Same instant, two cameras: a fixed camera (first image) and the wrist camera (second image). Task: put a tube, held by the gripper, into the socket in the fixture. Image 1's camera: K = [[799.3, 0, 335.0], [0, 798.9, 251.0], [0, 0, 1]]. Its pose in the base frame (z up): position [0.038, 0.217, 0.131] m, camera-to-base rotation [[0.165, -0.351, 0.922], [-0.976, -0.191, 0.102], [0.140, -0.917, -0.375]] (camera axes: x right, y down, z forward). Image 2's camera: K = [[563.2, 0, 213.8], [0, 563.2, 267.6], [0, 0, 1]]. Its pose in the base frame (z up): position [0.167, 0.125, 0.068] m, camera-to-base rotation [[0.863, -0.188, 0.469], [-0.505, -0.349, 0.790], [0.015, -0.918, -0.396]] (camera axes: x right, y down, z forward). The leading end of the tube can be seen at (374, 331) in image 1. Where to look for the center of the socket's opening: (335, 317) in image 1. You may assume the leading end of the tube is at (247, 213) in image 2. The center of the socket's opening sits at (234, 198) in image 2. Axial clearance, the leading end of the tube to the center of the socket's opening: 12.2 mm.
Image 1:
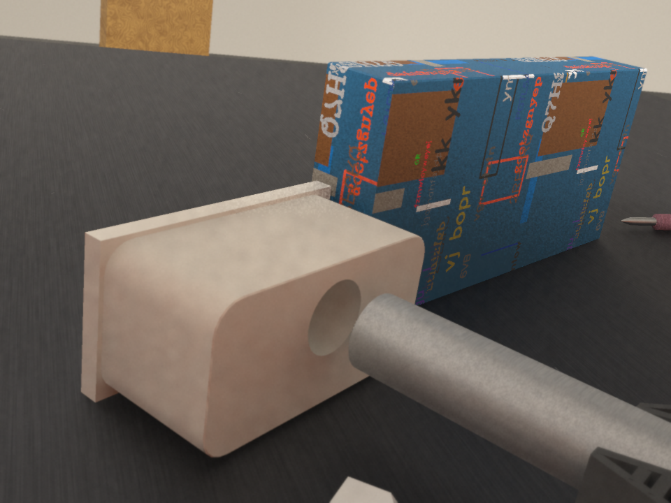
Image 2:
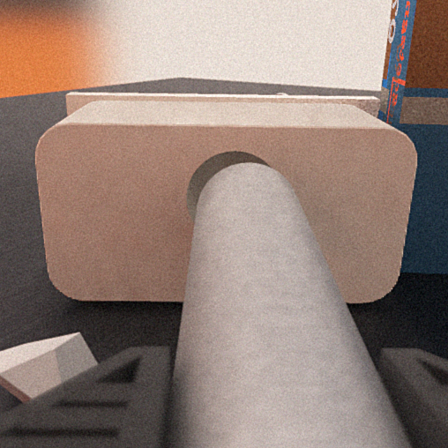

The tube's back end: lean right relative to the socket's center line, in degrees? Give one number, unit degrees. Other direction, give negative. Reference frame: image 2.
-1
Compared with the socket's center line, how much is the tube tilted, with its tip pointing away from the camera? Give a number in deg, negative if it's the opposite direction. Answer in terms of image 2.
1
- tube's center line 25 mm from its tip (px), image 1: (451, 369)
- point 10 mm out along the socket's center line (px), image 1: (363, 331)
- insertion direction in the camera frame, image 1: [-0.77, -0.34, 0.55]
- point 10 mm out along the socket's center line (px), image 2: (236, 211)
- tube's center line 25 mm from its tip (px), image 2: (253, 254)
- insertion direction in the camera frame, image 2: [-0.01, -0.40, 0.92]
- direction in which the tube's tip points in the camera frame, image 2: [0.01, -0.39, 0.92]
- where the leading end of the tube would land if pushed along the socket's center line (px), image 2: (244, 197)
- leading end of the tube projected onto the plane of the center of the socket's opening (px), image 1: (340, 314)
